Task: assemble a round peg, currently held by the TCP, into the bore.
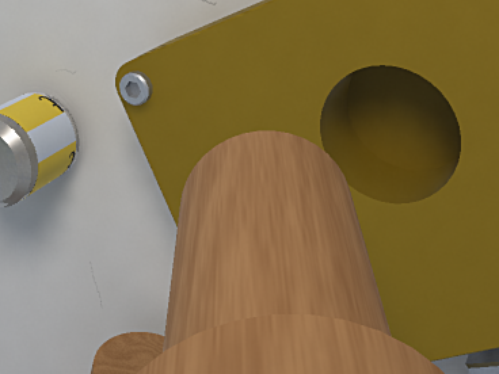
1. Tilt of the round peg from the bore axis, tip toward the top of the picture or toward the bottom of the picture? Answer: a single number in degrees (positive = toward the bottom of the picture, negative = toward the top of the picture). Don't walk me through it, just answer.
-1
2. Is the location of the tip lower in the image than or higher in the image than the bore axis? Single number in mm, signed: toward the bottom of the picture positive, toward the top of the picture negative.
-2.4
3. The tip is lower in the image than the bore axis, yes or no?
no
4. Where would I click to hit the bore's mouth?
(388, 135)
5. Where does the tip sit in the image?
(266, 211)
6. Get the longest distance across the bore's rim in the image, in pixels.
148 px
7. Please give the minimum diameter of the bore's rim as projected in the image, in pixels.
130 px
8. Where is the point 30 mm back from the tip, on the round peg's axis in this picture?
(275, 335)
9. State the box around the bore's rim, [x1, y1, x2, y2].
[320, 65, 461, 203]
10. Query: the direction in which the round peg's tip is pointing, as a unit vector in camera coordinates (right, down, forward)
[0.00, -0.20, 0.98]
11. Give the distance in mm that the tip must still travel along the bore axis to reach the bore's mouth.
43.0 mm
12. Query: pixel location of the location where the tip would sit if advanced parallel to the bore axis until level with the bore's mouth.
(355, 117)
